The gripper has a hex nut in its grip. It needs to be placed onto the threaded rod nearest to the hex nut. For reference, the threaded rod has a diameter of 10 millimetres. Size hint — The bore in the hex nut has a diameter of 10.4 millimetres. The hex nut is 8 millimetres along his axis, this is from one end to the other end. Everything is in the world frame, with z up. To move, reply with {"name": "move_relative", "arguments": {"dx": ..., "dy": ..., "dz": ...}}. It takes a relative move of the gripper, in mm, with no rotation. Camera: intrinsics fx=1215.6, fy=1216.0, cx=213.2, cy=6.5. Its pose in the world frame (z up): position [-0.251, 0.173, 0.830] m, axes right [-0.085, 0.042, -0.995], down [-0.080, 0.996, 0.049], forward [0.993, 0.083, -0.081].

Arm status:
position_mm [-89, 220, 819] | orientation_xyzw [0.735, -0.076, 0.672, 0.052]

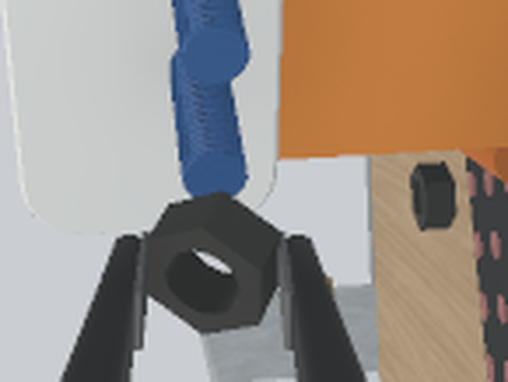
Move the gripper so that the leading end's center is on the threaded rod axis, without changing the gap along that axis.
{"name": "move_relative", "arguments": {"dx": 0, "dy": 0, "dz": 0}}

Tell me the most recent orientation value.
[0.735, -0.076, 0.672, 0.052]
